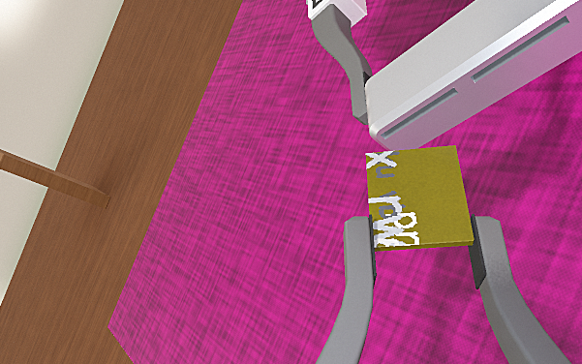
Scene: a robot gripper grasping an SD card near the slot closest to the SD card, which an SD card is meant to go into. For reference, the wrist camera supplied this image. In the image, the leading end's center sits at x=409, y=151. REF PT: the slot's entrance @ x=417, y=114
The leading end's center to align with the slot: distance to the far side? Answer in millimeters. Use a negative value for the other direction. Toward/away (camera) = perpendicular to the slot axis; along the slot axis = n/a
-1
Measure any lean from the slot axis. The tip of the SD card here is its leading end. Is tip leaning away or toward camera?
away
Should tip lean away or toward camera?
toward
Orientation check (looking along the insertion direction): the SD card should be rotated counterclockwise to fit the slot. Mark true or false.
True
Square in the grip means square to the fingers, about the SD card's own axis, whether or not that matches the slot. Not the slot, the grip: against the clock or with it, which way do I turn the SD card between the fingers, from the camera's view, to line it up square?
with
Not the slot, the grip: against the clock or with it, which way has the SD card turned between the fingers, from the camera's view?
against
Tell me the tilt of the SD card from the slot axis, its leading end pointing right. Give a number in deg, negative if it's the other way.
1
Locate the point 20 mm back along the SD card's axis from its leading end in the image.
x=417, y=207
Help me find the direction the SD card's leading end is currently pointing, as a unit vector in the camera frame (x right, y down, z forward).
[0.02, -0.84, 0.54]
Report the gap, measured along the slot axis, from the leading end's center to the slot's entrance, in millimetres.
12 mm
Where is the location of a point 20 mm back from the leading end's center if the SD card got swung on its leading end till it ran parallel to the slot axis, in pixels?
x=419, y=211
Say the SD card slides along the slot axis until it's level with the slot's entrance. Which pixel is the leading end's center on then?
x=405, y=119
